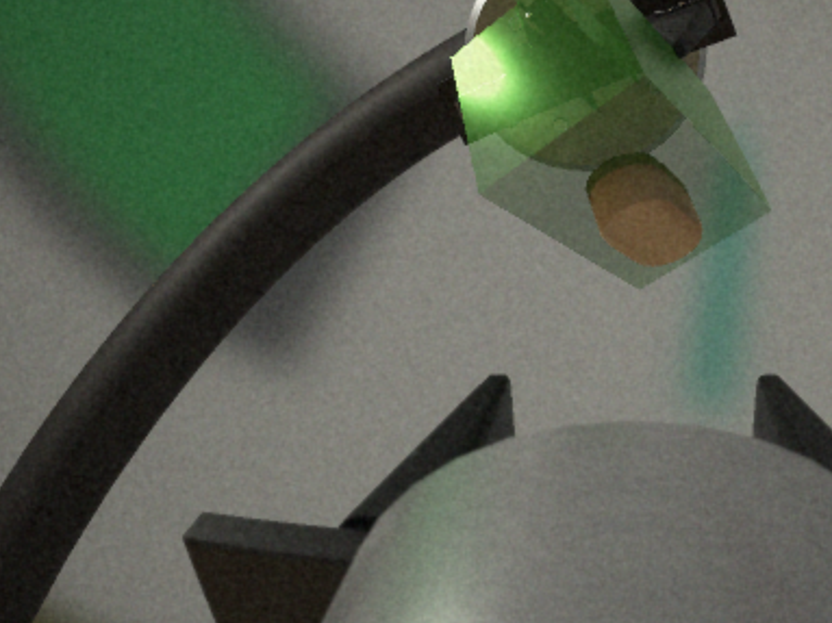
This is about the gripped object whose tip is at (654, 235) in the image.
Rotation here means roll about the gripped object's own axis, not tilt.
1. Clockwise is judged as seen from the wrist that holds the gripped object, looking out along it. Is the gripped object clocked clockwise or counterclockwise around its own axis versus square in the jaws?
clockwise
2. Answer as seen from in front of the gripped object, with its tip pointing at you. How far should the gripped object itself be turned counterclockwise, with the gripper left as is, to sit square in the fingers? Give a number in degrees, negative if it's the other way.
-18
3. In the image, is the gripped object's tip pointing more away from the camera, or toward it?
toward
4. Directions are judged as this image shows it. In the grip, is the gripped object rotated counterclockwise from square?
yes
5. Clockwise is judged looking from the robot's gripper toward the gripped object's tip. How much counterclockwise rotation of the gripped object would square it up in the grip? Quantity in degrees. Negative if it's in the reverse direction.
+18
